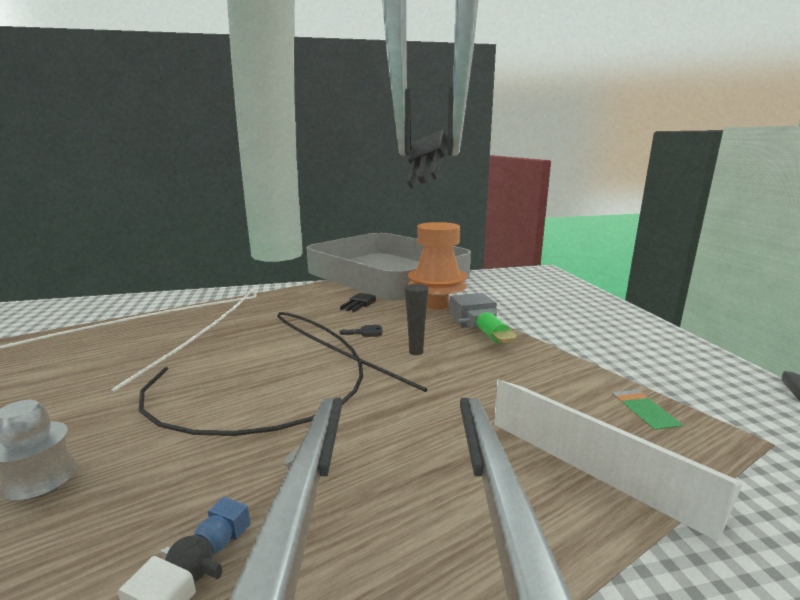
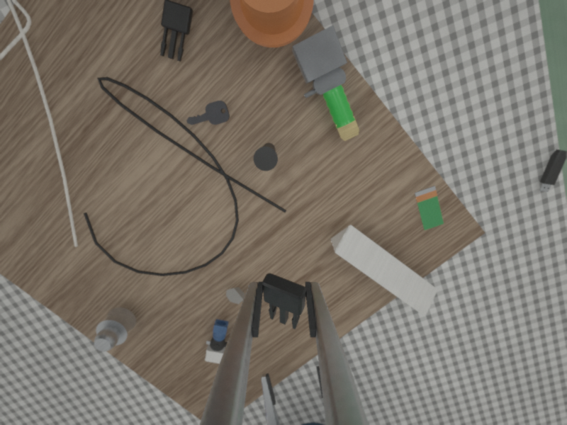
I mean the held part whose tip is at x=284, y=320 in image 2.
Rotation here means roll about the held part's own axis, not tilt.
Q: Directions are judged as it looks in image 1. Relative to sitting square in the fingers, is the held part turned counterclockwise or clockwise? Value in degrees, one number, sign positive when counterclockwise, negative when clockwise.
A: 24
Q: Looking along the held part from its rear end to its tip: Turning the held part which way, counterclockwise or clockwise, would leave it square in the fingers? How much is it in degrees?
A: Counterclockwise, 24°
